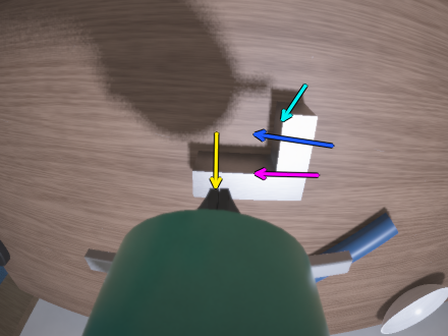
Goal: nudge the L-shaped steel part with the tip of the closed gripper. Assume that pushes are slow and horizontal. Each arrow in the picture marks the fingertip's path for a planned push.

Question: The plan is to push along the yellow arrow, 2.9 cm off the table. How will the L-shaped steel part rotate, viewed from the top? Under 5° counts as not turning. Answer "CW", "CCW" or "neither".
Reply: CCW
